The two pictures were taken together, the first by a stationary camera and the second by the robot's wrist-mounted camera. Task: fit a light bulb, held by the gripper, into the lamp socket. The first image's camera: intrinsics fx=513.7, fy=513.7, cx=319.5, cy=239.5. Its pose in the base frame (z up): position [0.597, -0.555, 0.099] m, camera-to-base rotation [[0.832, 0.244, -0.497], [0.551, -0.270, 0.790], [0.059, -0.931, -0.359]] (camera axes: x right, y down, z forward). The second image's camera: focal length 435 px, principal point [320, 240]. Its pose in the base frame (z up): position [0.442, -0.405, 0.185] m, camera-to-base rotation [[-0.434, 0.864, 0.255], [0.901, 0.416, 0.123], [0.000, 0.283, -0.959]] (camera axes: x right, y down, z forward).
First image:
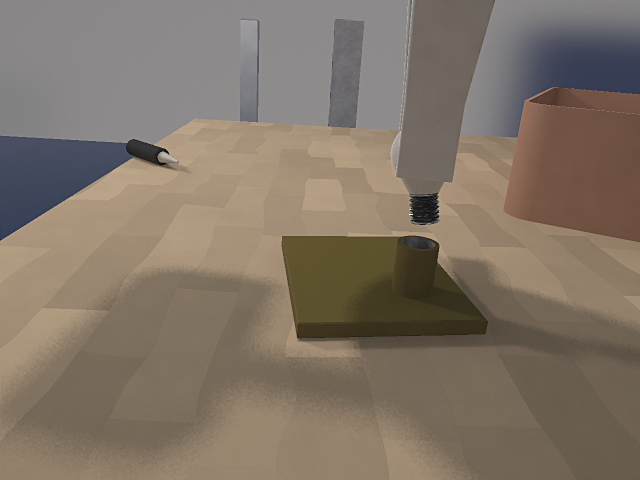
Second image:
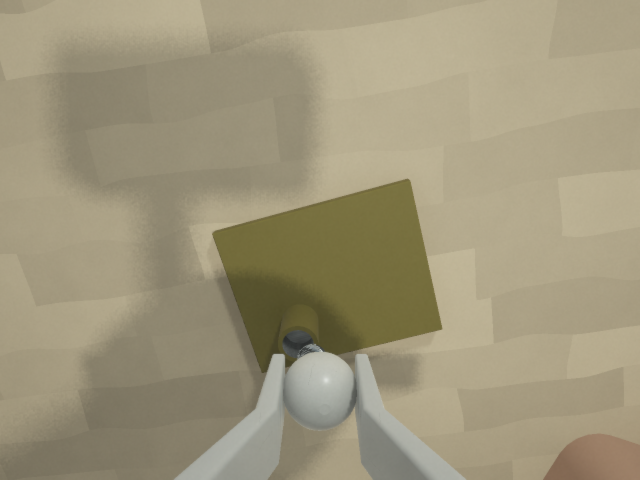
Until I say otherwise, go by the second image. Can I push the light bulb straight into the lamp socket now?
Not yet. Swing the light bulb's rear end 6° left and 9° away from the camera, pivoting on its leading end. Move the light bulb 0.0058 m left and 0.0015 m towards the camera. Then slide it straight in.
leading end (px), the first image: [424, 222]
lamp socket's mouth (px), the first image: [418, 243]
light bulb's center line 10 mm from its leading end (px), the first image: [423, 197]
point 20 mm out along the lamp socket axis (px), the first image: [425, 194]
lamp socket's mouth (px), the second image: [298, 344]
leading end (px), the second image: [311, 357]
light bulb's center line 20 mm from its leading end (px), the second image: [317, 380]
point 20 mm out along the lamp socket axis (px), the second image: [295, 372]
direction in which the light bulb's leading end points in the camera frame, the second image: [-0.12, -0.14, 0.98]
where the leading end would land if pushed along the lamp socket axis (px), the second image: [312, 348]
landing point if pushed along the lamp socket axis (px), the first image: [422, 238]
